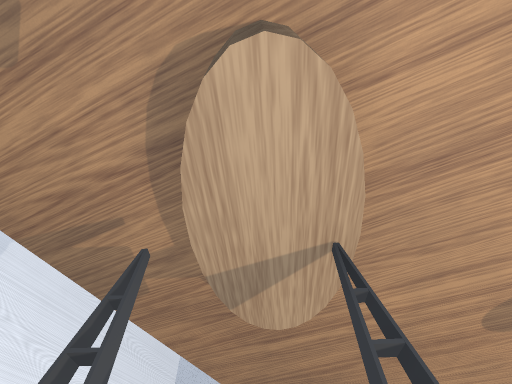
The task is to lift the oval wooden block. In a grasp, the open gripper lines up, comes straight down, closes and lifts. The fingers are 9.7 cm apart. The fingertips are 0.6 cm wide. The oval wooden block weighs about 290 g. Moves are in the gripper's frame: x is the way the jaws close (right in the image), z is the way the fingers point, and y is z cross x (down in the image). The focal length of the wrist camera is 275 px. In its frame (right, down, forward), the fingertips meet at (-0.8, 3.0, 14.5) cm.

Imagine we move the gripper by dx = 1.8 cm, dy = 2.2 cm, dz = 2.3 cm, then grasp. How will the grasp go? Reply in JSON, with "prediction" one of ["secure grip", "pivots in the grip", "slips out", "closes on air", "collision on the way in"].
{"prediction": "secure grip"}

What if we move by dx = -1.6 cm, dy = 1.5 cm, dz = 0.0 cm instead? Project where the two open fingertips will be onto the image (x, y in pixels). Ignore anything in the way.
(127, 270) and (300, 265)

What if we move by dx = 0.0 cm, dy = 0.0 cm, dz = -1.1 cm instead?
(142, 268) and (337, 262)

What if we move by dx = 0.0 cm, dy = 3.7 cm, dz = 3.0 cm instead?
(175, 255) and (314, 250)

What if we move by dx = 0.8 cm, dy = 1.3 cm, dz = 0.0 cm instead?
(169, 267) and (343, 261)

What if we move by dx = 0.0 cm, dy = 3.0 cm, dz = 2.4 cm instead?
(171, 254) and (317, 250)
